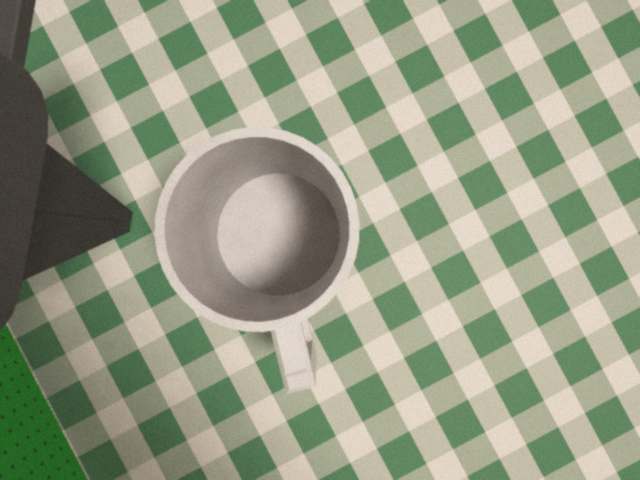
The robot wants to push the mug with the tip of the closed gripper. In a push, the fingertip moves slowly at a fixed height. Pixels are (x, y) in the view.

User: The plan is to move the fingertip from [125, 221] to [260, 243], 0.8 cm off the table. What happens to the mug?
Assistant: It slides along with almost no turn.

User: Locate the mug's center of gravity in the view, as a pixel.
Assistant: [275, 245]
